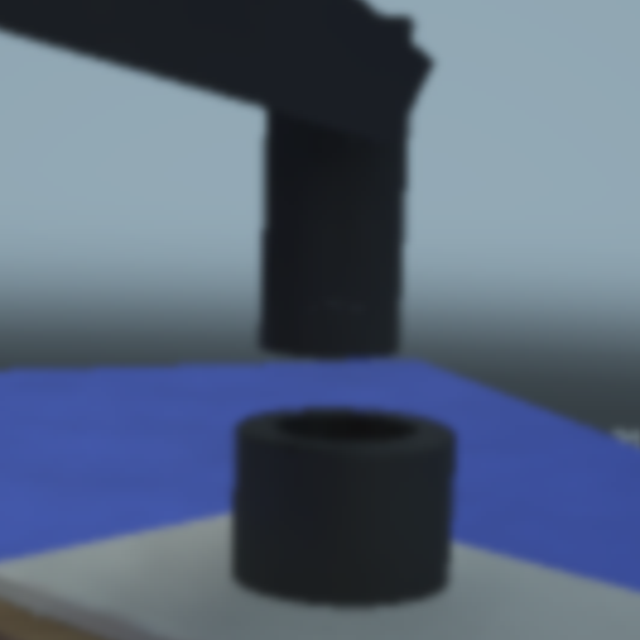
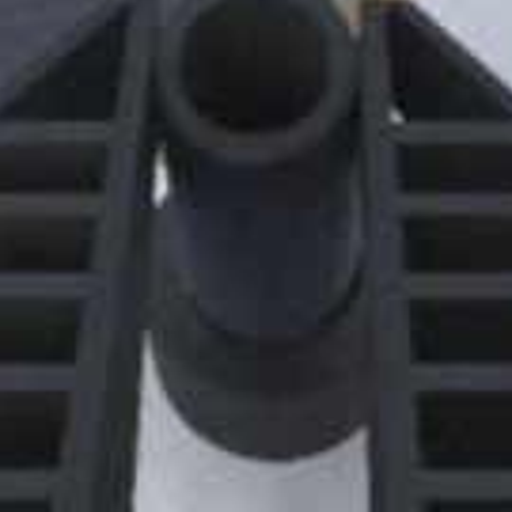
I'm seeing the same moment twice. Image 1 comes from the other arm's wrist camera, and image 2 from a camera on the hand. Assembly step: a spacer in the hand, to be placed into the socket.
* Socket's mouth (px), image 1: (345, 426)
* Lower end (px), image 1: (329, 348)
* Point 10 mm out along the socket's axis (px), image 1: (350, 313)
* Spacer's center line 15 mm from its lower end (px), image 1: (335, 172)
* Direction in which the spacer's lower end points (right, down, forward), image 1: [-0.03, 0.97, 0.23]
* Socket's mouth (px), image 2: (272, 264)
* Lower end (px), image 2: (268, 249)
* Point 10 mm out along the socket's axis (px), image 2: (268, 207)
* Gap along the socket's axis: 6.9 mm
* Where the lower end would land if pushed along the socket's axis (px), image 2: (270, 287)
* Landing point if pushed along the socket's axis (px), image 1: (326, 426)
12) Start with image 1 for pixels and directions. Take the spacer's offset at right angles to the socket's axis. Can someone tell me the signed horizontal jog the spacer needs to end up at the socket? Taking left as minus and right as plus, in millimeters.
+1.7 mm
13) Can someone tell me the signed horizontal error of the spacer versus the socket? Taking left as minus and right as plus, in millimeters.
-1.7 mm
